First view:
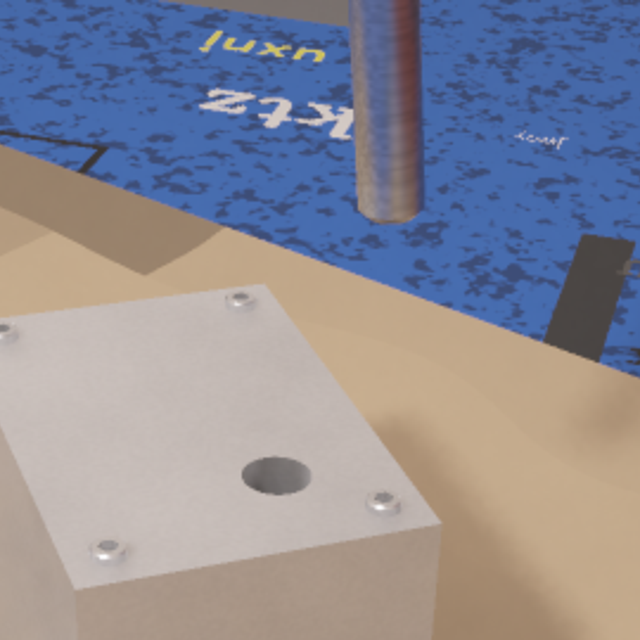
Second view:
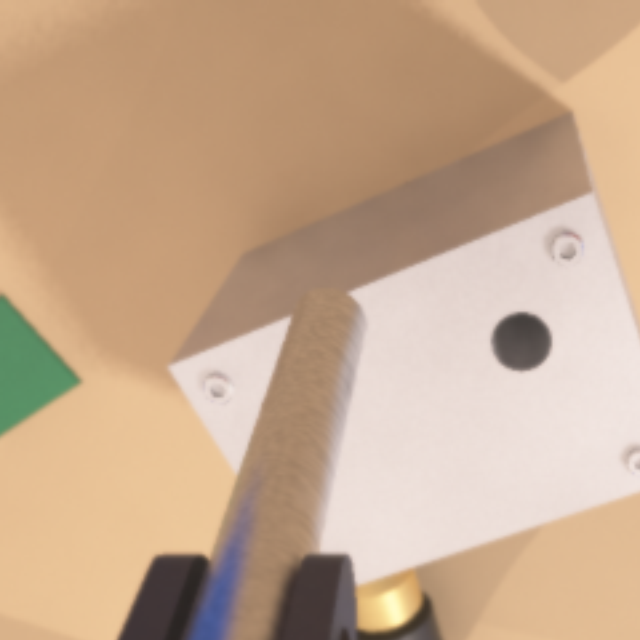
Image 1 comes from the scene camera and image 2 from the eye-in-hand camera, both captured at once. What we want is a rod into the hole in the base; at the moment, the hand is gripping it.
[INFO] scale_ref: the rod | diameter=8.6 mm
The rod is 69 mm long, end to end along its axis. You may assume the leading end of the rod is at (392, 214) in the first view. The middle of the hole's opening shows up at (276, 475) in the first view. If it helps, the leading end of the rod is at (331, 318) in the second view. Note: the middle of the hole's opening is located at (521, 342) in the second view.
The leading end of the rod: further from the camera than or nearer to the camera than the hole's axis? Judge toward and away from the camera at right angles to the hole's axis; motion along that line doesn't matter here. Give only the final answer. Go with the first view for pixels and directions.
Further
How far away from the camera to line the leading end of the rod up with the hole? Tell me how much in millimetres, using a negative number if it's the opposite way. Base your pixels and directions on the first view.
-22.7
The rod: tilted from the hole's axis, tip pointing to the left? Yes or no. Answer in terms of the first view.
No
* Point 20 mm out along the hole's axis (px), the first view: (281, 334)
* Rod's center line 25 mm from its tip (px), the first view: (384, 21)
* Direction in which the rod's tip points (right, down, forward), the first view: [0.04, 0.81, 0.59]
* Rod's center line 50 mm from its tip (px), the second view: (252, 606)
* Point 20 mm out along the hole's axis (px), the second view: (523, 402)
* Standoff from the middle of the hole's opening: 25.8 mm
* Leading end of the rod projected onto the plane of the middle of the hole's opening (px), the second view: (358, 248)
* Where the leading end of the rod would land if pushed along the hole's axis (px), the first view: (380, 390)
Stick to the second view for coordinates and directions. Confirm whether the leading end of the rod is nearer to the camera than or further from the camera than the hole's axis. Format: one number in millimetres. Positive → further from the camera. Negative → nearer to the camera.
-8.8
